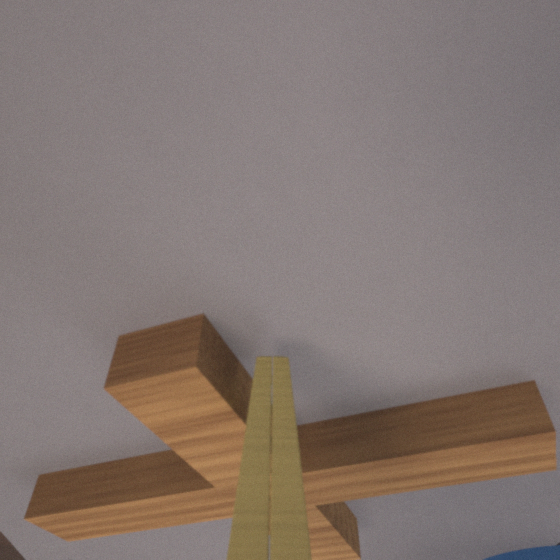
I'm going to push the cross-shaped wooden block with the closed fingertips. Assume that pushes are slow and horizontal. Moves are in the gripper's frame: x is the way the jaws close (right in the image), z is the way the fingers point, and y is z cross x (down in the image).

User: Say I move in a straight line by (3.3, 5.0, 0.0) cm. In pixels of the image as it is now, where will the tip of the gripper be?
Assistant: (380, 468)

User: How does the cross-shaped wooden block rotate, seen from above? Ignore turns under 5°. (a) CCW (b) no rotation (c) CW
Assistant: c

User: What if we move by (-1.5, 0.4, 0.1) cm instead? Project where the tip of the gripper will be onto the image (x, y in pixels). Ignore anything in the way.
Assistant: (209, 377)
